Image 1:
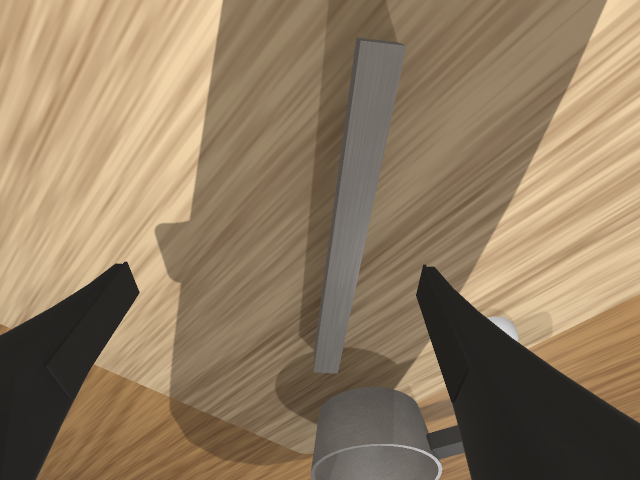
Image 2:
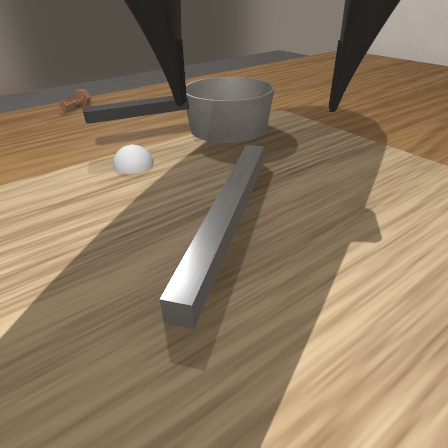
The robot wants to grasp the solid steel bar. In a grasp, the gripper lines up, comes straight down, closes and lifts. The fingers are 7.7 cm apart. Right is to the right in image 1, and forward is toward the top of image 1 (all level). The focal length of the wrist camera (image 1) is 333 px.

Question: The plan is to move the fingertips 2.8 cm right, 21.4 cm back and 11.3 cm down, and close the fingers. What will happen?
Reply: The fingers miss it, and close on air.
